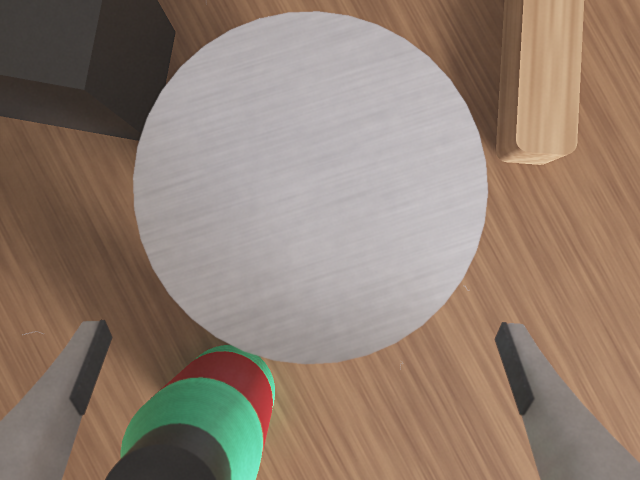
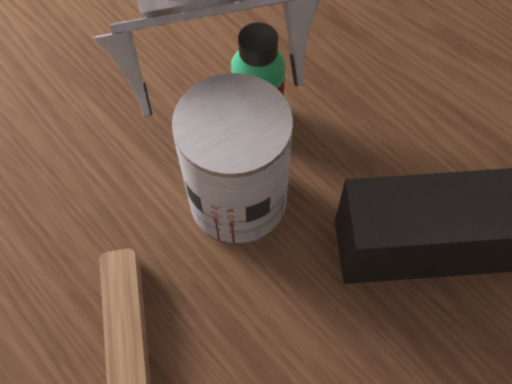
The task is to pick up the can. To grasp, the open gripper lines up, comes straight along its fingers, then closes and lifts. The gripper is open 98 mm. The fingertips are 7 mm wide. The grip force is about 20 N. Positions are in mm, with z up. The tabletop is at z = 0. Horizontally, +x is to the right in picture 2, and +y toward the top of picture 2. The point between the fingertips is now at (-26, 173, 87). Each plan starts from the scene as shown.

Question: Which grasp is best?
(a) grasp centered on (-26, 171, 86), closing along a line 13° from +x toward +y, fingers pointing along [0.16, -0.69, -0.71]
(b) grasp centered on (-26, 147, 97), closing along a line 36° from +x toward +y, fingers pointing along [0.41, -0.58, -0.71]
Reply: (b)

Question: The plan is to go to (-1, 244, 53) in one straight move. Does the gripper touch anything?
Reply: No

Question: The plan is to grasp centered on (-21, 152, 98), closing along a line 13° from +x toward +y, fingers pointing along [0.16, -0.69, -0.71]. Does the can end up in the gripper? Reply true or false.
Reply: true

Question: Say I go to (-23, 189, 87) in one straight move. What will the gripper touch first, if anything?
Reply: Nothing
